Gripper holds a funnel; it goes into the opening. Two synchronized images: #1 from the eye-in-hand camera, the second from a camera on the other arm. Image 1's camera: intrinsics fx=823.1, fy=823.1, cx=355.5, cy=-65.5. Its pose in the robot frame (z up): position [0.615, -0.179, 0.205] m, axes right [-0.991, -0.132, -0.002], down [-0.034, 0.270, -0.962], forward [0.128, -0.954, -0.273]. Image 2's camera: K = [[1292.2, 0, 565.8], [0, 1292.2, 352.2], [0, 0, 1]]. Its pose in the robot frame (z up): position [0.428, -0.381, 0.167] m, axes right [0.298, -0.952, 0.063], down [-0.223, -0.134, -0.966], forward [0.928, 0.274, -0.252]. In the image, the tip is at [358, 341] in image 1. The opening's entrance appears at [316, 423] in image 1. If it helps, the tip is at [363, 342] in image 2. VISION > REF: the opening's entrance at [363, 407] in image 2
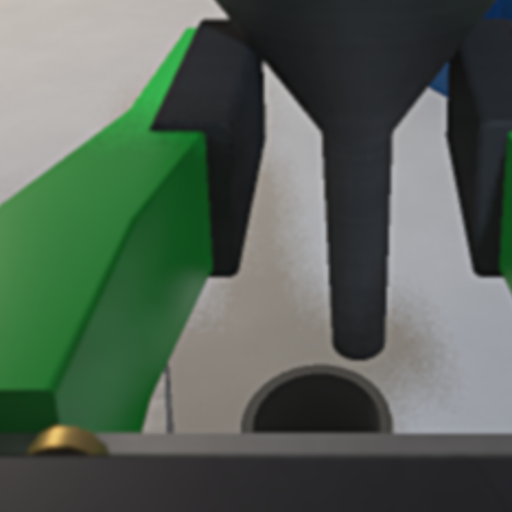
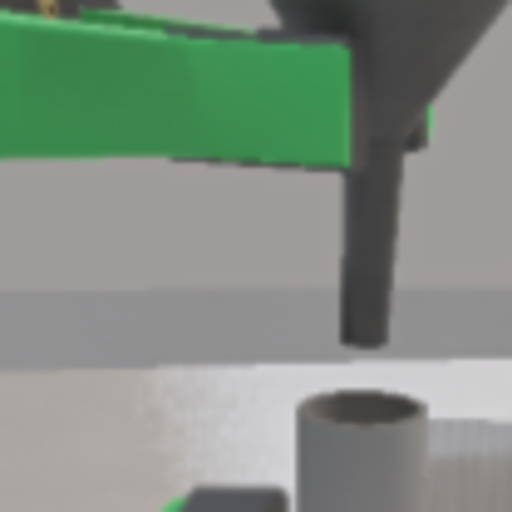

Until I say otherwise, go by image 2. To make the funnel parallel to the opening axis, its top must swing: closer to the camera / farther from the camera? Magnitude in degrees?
0.3 degrees farther
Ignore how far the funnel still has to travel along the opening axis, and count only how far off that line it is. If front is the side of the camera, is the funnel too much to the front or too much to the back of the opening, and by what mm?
Too much to the front, 7 mm.
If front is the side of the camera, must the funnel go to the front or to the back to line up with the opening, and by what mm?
To the back, 7 mm.
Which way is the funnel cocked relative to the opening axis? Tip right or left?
Left
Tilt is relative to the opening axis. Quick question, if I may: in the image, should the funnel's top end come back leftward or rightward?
It should come back 1.8° leftward.
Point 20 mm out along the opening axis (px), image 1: [314, 318]
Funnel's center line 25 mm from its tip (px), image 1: [357, 198]
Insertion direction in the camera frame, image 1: [0.00, 0.96, 0.27]
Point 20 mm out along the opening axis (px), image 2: [366, 301]
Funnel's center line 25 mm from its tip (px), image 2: [371, 201]
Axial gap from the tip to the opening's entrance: 14 mm
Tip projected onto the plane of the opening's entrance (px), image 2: [361, 419]
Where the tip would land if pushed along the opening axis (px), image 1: [358, 413]
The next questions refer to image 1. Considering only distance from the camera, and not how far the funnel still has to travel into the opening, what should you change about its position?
Move it closer to the camera
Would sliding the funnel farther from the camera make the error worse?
Yes
